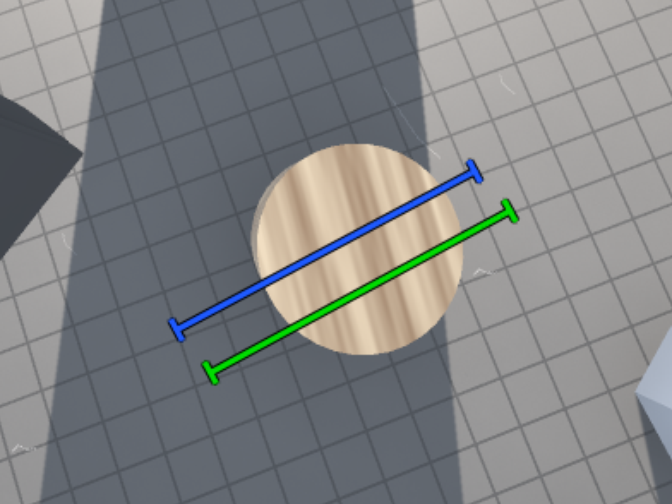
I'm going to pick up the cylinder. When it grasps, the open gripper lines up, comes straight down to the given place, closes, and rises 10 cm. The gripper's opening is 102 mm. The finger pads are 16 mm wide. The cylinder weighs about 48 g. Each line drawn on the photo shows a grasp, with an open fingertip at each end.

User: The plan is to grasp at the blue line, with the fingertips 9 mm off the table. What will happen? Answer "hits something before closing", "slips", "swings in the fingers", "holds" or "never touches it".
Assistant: holds
